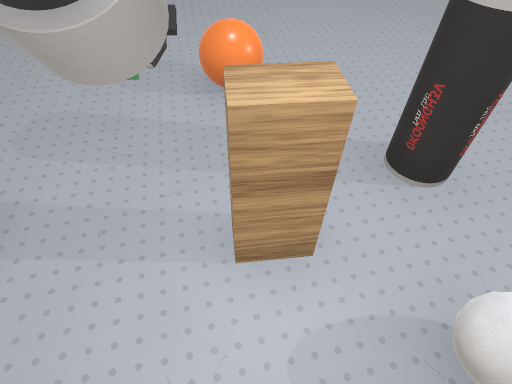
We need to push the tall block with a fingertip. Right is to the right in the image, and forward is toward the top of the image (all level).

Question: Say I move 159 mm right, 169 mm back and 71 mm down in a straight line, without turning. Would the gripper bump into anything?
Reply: Yes
